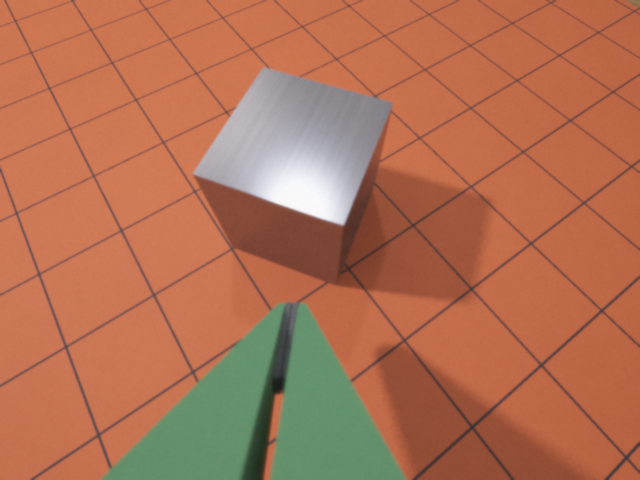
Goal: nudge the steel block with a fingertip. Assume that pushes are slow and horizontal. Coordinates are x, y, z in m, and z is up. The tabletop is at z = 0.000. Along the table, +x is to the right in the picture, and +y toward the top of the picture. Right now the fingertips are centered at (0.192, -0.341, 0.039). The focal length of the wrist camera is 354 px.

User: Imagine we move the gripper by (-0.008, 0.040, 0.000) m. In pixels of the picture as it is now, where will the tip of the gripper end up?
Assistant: (275, 206)

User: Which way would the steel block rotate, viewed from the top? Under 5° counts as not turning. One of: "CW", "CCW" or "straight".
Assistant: CW

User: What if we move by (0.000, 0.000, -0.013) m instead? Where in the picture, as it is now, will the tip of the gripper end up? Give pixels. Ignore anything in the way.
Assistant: (295, 318)

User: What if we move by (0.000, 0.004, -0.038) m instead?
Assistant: (299, 322)
